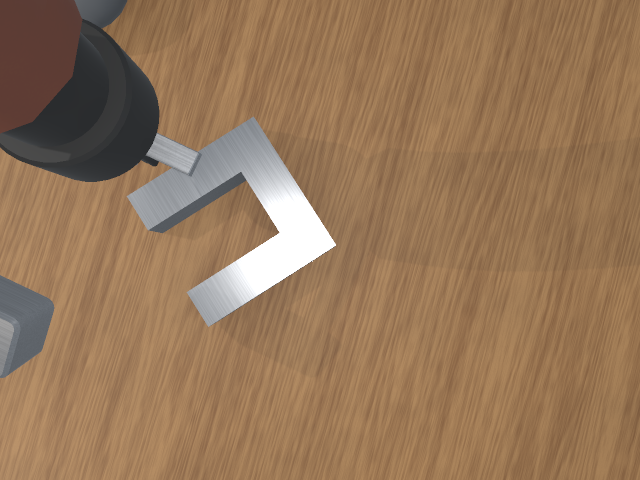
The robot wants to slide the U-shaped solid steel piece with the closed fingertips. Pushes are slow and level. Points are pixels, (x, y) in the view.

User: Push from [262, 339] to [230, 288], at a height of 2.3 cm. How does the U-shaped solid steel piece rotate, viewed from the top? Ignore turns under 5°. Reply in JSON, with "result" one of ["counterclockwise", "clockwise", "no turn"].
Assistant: {"result": "clockwise"}
